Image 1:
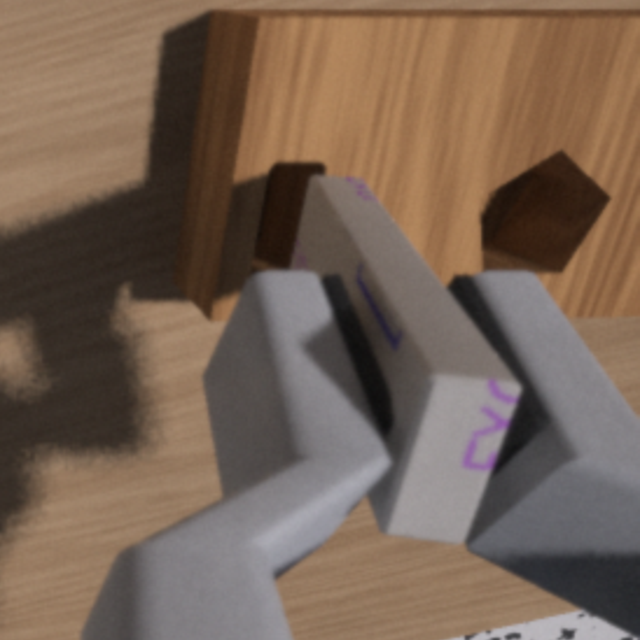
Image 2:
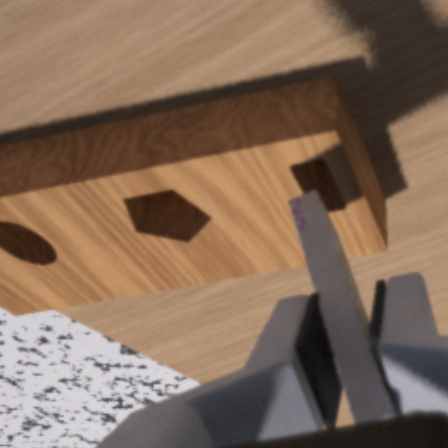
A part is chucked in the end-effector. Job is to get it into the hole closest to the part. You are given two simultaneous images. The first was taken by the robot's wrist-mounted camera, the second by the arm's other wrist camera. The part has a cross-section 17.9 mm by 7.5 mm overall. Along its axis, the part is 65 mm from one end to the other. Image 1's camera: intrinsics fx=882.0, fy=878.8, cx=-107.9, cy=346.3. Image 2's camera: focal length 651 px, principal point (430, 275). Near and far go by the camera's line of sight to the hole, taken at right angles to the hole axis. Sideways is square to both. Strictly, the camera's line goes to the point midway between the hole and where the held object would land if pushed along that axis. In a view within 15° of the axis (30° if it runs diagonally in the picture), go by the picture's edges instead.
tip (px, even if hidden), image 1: (323, 231)
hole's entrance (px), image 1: (287, 221)
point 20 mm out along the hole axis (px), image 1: (349, 260)
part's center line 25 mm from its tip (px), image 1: (357, 295)
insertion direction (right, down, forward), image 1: [-0.03, -0.41, 0.91]
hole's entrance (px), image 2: (319, 188)
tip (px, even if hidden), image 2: (314, 217)
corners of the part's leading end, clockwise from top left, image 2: (289, 200), (314, 190), (336, 234), (313, 243)
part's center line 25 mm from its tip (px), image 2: (337, 290)
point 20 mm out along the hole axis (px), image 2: (317, 250)
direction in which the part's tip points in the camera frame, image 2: [-0.33, -0.72, 0.62]
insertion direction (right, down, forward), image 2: [-0.07, -0.82, 0.56]
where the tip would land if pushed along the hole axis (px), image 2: (315, 191)
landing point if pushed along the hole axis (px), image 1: (297, 216)

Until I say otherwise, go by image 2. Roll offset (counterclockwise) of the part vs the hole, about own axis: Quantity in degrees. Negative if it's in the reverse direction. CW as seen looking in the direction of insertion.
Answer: 0

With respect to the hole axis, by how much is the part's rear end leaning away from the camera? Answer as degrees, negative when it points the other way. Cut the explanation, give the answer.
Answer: -9

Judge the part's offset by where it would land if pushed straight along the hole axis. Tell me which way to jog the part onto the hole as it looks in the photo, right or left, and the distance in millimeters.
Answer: Right, 1 millimeter

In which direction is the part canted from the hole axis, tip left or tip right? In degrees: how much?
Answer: left, 14°

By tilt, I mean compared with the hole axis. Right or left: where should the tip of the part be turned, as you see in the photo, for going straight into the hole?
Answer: right

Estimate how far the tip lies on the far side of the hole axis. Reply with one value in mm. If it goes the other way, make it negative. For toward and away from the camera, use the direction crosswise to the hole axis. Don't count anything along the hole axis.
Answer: +1

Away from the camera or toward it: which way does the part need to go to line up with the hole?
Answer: toward
